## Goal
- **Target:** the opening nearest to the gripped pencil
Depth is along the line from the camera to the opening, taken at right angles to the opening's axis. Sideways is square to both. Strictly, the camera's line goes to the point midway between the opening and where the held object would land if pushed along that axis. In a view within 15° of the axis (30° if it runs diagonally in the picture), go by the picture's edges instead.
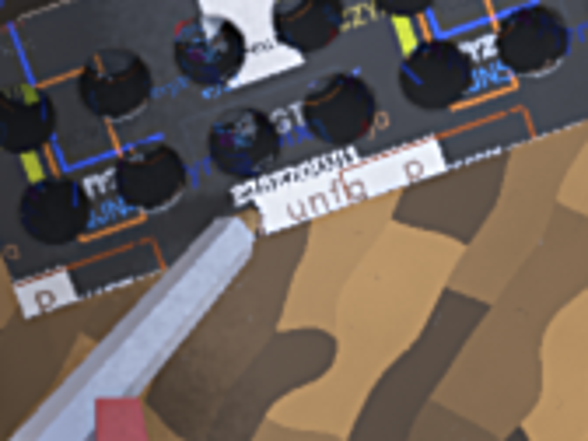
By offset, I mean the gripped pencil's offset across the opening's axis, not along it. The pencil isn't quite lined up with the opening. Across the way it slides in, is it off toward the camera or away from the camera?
away

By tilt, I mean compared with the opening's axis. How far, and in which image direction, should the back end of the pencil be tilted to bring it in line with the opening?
29° to the right

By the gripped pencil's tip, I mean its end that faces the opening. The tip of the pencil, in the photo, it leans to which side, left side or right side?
right

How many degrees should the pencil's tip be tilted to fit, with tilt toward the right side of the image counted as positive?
-29°

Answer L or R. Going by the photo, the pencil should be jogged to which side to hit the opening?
R

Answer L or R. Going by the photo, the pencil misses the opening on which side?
L
